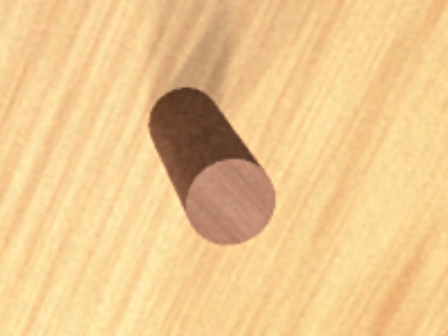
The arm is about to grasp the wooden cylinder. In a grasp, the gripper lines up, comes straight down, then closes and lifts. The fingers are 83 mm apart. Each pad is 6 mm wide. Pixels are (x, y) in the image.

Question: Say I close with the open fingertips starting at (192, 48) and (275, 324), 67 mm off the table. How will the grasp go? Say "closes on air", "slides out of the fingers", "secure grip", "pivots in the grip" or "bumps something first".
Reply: secure grip
